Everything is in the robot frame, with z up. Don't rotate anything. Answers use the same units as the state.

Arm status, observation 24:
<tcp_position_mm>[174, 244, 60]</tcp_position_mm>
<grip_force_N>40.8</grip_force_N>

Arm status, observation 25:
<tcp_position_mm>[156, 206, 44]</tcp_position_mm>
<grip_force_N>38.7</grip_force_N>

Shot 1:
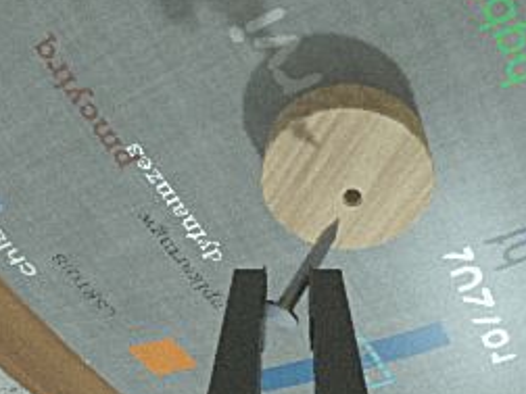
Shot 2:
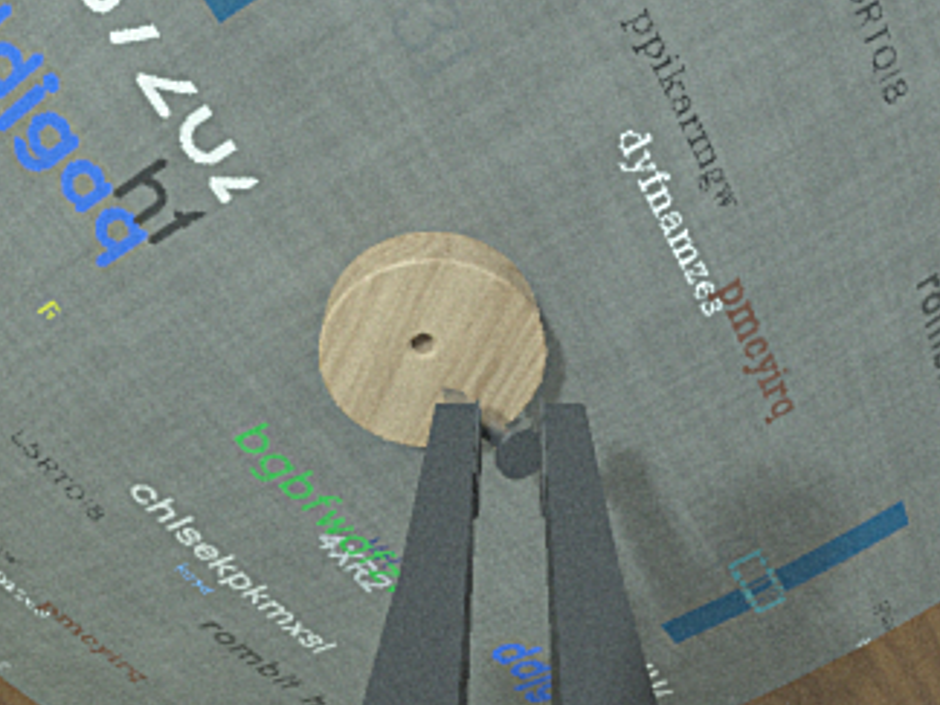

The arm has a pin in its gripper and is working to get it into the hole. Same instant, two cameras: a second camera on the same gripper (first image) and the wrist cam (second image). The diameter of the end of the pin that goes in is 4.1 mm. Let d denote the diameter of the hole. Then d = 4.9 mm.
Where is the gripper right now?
[156, 206, 44]
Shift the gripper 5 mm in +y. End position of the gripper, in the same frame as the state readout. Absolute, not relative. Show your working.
Now at [156, 206, 44]
Move by [0, 5, 0]
x: 156 + 0 = 156
y: 206 + 5 = 211
z: 44 + 0 = 44
=> [156, 211, 44]
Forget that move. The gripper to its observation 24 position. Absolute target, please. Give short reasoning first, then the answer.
Now at [156, 206, 44]
Move by [18, 38, 16]
x: 156 + 18 = 174
y: 206 + 38 = 244
z: 44 + 16 = 60
=> [174, 244, 60]
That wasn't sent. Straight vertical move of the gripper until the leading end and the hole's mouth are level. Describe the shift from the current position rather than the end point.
[0, 0, -12]
